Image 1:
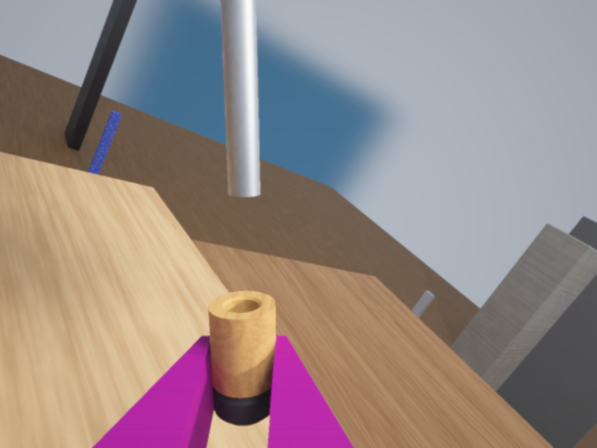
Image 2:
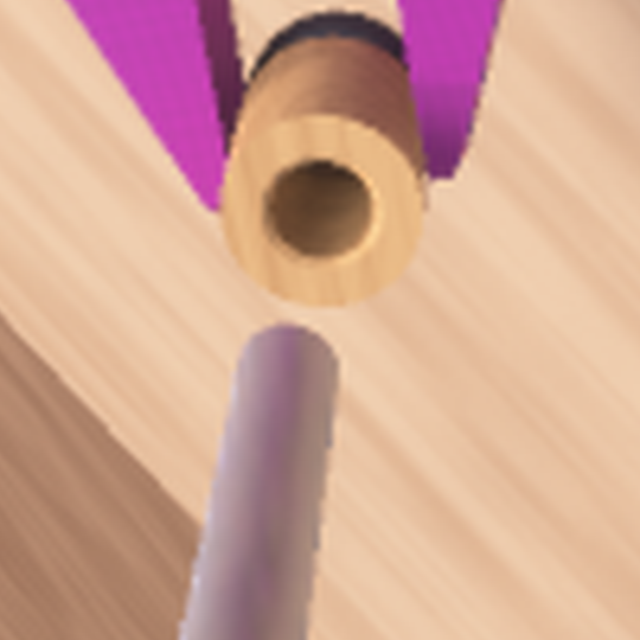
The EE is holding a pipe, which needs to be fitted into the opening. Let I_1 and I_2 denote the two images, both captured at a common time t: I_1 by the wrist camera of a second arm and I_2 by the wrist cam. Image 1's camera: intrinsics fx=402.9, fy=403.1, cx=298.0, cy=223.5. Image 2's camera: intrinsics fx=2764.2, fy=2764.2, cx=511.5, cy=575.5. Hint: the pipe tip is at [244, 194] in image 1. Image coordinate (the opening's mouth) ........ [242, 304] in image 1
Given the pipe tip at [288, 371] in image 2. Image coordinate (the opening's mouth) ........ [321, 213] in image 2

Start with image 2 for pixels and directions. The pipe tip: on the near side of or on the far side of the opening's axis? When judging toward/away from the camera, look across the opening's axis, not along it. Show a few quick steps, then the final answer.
Image 2: tip at [288, 371], opening at [321, 213]
Image 1: tip at [244, 194], opening at [242, 304]
Let g be the gap along the axis, d the offset away from image 2's camera, and s the offset to the right in image 2
s ≈ -0.6 mm
In image 2 it looks 10.7 mm out along the axis: 0.36 g + 0.93 d = 10.7
In image 1 it looks 23.4 mm out along the axis: 0.91 g + 0.37 d + 0.2 s = 23.4
Solving: g = 25.1 mm, d = 1.8 mm
Final answer: Far side
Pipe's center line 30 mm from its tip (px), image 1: [239, 46]
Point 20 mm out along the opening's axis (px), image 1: [239, 219]
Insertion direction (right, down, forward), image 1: [0.00, 0.97, 0.24]
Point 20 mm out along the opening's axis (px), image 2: [305, 318]
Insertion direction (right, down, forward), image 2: [0.00, -0.47, 0.88]
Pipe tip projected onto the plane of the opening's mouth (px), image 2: [310, 233]
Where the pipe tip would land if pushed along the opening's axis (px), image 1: [247, 301]
